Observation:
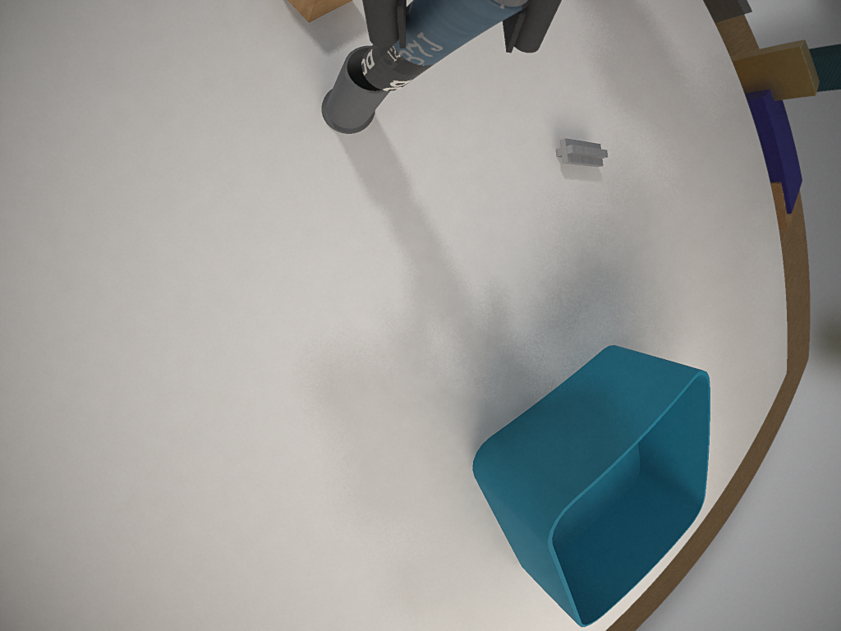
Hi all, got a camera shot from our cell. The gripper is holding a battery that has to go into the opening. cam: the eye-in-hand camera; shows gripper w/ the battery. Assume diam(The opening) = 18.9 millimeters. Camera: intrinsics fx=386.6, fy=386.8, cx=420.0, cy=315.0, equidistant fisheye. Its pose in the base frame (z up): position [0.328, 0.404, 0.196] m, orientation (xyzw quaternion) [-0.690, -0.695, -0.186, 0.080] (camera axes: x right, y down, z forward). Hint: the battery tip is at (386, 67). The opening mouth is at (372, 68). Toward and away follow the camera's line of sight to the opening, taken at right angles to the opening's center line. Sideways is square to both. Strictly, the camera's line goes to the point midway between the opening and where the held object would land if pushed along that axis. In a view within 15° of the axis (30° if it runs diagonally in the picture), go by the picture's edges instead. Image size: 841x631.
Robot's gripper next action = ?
Tilt the battery's tail end 6° to the left and 2° further from the camera, pivoting on its tip. Shift the battery 4.1 mm to the left and 2.0 mm further from the camera. Then slide it straight in.
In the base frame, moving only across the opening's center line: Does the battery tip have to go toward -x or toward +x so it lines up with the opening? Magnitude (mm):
3.5 mm -x
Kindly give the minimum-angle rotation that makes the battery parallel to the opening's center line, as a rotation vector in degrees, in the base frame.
[4, -4, 0]
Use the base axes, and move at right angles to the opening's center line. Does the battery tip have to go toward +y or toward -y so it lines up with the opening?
-y
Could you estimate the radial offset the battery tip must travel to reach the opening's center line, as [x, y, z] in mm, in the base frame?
[-3.5, -2.9, 0.0]
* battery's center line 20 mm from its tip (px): (410, 45)
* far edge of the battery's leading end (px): (398, 49)
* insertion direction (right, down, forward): [-0.37, -0.15, 0.92]
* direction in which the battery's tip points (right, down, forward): [-0.43, -0.22, 0.87]
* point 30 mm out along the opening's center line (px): (398, 28)
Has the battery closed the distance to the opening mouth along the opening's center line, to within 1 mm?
no
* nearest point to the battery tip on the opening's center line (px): (379, 58)
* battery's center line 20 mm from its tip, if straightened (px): (406, 40)
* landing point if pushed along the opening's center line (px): (379, 77)
